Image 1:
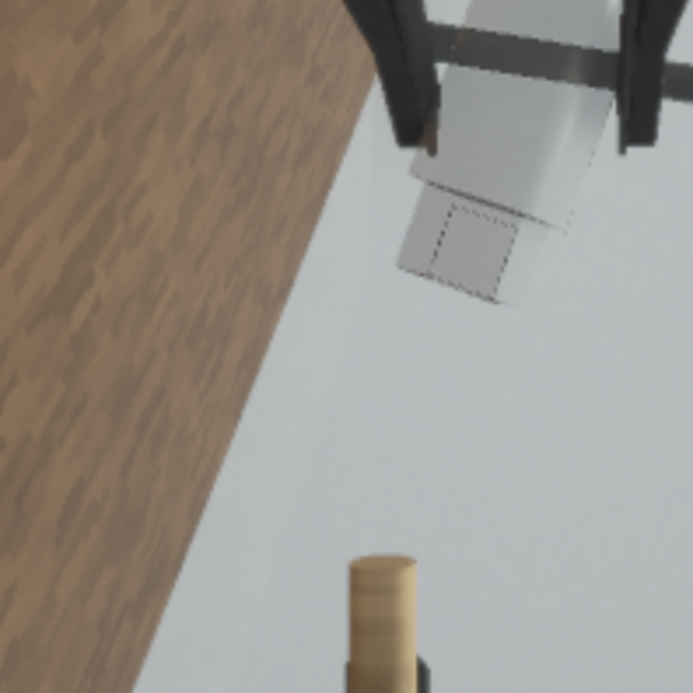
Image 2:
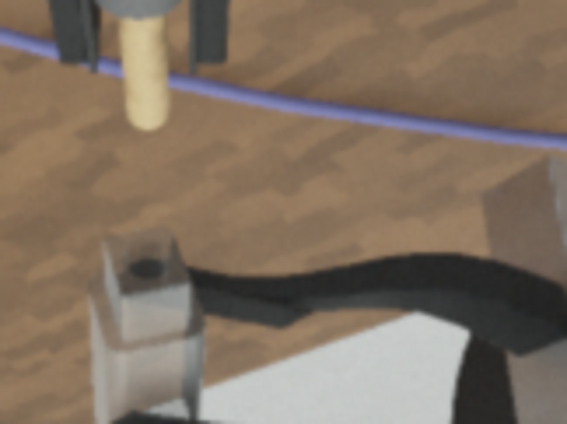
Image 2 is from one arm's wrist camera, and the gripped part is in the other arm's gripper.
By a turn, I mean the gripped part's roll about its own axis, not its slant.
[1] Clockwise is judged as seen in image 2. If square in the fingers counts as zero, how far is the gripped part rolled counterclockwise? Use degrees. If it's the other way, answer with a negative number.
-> 16
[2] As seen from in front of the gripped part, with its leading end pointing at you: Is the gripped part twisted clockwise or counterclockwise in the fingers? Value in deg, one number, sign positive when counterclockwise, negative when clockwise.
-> 16
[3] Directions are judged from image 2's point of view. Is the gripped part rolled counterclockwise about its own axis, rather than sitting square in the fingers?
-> yes
